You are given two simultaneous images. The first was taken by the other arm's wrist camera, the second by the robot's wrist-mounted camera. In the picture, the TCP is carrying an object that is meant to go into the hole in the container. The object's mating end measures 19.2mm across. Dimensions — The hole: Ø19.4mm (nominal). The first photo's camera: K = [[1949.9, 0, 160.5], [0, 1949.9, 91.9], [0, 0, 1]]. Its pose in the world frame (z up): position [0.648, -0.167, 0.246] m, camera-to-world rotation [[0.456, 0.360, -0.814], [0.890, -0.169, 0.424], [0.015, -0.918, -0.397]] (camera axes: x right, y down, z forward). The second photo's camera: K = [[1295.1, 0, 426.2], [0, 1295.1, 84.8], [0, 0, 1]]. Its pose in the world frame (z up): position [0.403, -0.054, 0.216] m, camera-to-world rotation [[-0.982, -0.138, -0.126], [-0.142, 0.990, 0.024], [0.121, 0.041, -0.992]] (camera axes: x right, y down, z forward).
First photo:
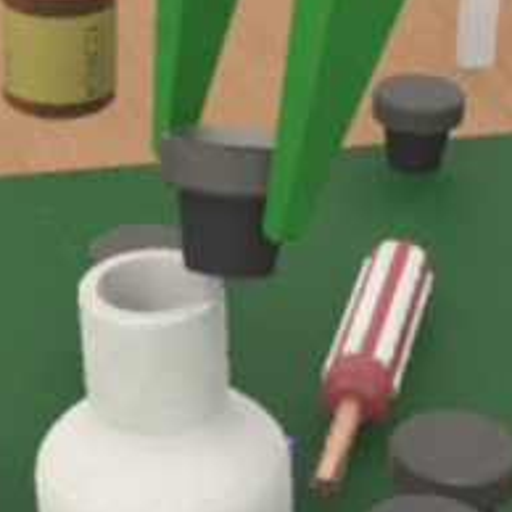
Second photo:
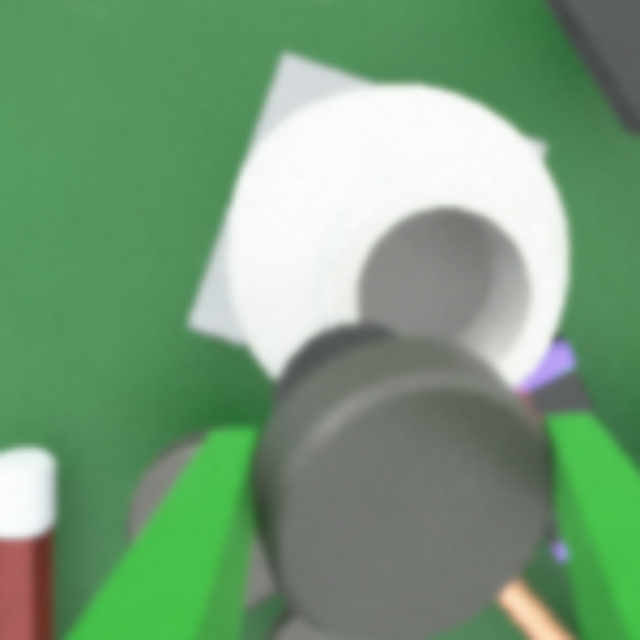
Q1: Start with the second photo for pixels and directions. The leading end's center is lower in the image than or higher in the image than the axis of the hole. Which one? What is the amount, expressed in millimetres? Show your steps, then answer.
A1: Leading end at [348, 391], hole at [445, 294]
Gap along the axis ≈ 4.4 mm
Pushed straight in, it lands at [344, 383]
Its miss has a component of 85.6 px toward the bottom of the picture
Scale that way ≈ 9.38 px/mm
Offset = 85.6 / 9.38 = 9.1 mm
So: 9.1 mm lower
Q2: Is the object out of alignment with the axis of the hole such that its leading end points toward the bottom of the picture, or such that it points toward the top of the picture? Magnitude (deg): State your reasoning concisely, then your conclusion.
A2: Leading end at [348, 391]
20 mm back along its center line: [407, 497]
If it were straight, that would be at [367, 438]
The difference has a component of 64.0 px toward the bottom of the picture
At about 11.4 px/mm, that's 64.0 / 11.4 = 5.6 mm
Its tail end leans asin(5.6 / 20) = 16° that way, so its leading end points toward the top of the picture
So: 16° up
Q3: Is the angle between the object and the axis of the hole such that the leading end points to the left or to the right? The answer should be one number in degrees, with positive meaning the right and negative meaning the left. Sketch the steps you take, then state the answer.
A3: Leading end at [348, 391]
20 mm back along its center line: [407, 497]
If it were straight, that would be at [367, 438]
The difference has a component of 42.0 px to the right
At about 11.25 px/mm, that's 42.0 / 11.25 = 3.7 mm
Its tail end leans asin(3.7 / 20) = 11° that way, so its leading end points to the left
So: -11
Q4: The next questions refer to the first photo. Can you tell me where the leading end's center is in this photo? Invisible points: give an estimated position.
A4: [228, 269]
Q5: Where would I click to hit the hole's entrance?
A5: [151, 284]
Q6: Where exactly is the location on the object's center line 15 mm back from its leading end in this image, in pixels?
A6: [235, 183]
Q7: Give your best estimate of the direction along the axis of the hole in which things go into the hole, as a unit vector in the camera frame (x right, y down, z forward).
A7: [0.05, 0.91, 0.41]
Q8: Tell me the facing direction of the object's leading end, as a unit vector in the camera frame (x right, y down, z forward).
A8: [-0.07, 0.99, 0.11]
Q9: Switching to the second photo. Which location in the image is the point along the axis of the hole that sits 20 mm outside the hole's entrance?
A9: [479, 323]
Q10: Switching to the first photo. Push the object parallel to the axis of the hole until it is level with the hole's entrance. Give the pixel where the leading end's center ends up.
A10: [229, 291]
